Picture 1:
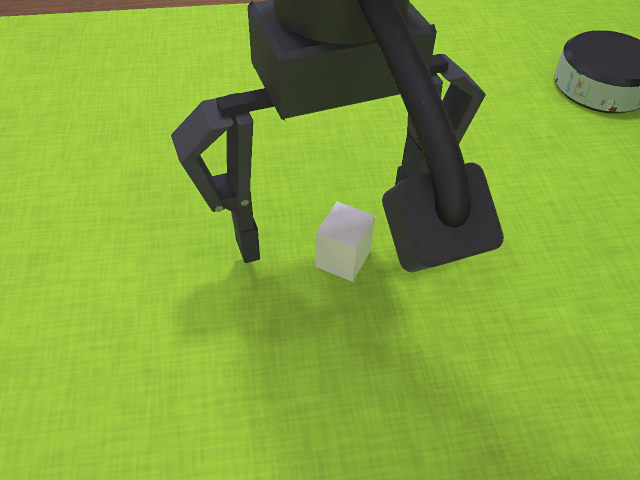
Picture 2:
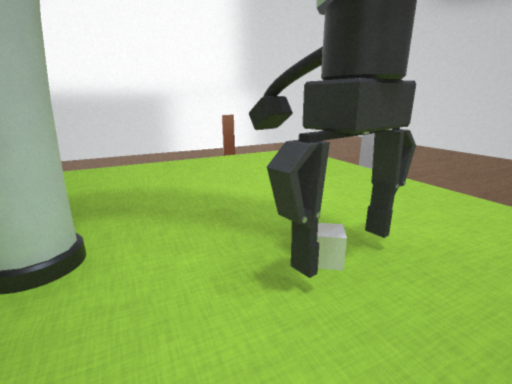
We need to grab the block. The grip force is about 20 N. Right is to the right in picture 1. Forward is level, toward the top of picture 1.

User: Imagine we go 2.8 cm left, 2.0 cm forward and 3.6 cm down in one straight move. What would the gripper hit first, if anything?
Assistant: The table
